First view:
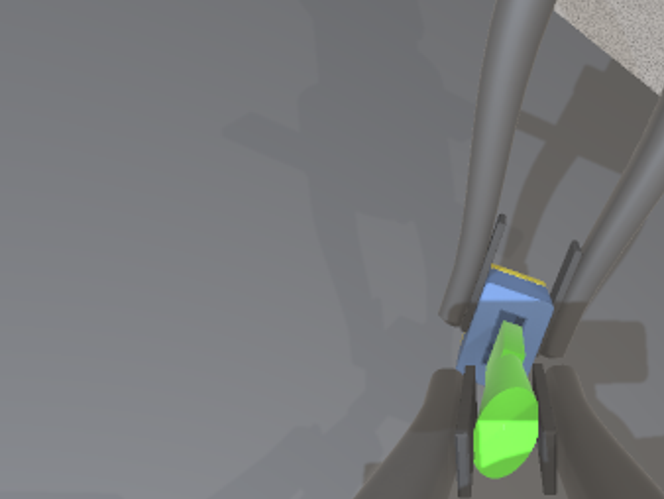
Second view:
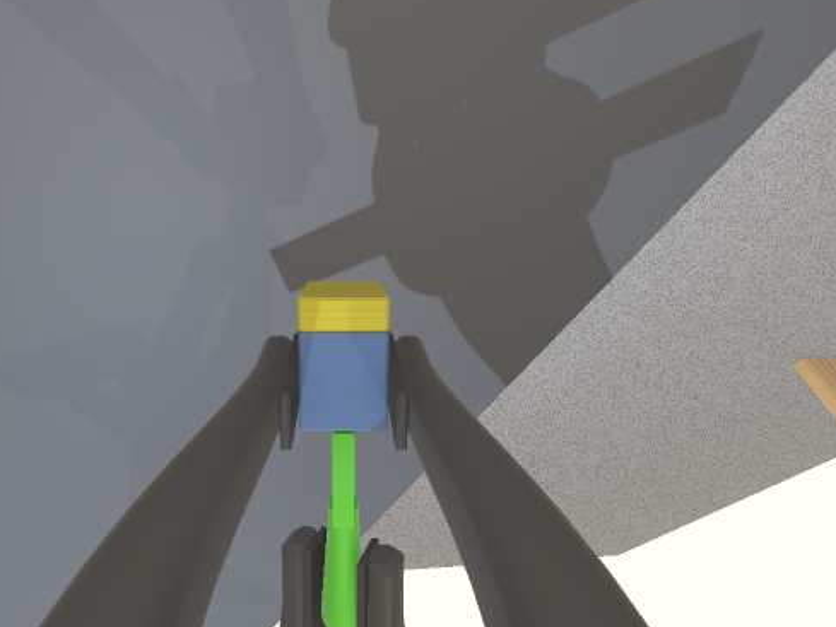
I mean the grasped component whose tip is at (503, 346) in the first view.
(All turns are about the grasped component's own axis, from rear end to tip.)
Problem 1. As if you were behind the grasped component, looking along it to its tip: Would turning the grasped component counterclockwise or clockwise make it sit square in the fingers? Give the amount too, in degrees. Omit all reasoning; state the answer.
counterclockwise, 21 degrees
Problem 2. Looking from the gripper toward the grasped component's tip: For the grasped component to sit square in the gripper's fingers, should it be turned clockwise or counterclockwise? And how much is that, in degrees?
counterclockwise, 21 degrees
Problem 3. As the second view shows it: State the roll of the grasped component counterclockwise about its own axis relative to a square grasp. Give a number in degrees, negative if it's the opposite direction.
21
